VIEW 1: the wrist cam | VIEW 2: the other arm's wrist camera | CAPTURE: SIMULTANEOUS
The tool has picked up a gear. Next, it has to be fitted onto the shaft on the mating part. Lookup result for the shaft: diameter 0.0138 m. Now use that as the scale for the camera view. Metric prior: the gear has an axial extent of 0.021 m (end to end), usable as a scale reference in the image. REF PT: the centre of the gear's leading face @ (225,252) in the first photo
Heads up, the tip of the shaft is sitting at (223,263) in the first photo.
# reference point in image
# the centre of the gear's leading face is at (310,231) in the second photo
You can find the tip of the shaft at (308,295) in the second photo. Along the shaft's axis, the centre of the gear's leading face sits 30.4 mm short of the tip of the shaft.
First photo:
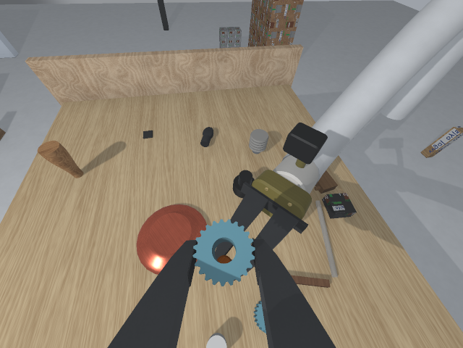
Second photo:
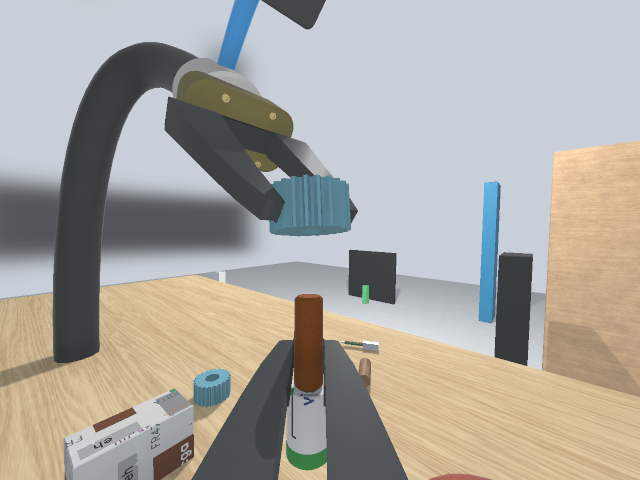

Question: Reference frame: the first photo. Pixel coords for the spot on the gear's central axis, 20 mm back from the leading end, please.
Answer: (224,250)

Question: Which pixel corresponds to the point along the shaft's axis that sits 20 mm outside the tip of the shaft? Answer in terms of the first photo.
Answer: (222,261)

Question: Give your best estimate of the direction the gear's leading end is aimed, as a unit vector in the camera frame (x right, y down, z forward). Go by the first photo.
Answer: [0.01, 0.46, 0.89]

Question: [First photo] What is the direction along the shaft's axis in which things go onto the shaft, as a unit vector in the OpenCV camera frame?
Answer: [0.00, 0.52, 0.86]

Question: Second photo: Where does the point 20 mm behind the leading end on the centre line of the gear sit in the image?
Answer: (309,189)

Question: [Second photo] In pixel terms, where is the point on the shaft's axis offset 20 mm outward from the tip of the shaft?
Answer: (308,253)

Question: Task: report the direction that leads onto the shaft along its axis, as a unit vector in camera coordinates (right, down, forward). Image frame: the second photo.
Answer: [0.00, 1.00, -0.04]

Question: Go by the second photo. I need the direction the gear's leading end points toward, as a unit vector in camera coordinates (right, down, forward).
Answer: [0.04, 0.99, -0.09]

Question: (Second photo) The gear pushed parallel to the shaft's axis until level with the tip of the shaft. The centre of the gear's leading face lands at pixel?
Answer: (310,297)

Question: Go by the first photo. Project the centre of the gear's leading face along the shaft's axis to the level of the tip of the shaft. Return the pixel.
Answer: (226,258)

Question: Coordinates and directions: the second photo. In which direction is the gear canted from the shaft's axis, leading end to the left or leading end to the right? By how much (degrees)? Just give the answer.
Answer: right, 2°

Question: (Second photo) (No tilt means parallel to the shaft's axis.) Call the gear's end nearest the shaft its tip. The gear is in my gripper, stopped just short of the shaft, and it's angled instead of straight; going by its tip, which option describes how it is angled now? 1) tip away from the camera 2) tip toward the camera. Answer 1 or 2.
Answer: 2

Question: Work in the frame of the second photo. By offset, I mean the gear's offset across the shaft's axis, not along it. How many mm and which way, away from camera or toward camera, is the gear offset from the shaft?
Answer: 5 mm toward the camera.

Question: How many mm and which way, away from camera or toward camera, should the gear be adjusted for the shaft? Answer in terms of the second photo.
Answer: 5 mm away from the camera.

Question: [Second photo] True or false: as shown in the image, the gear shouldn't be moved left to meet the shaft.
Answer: False

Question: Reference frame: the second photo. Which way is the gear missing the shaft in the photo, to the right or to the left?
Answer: It's missing it to the right.

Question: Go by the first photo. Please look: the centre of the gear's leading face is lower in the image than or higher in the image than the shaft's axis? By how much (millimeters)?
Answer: higher, 4 mm
